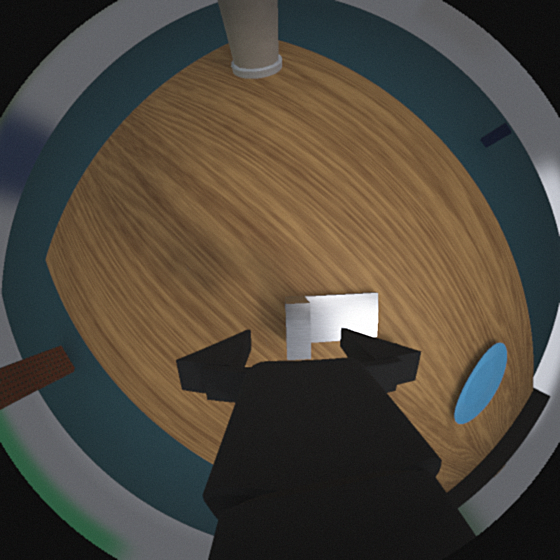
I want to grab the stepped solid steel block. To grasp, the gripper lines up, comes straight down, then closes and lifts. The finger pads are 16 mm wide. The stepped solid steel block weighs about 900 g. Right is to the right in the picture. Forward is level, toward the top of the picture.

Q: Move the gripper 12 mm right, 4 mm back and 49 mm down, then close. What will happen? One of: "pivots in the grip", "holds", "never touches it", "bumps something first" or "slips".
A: holds

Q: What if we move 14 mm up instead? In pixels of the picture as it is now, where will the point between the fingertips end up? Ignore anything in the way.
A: (297, 345)

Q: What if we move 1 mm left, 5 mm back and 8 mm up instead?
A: (295, 348)
